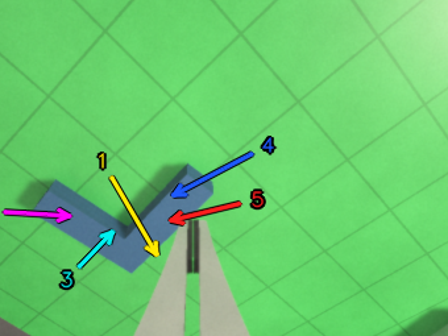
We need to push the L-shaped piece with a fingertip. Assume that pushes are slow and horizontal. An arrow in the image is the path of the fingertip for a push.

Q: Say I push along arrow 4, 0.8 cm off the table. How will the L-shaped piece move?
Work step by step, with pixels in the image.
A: The push goes from (251, 154) to (173, 194).
In the image, it goes mostly left.
The center of mass is at (127, 220).
The push's line passes through the center of mass.
Pushing left, through the center of mass, slides it with almost no turn.
Answer: It slides along with almost no turn.
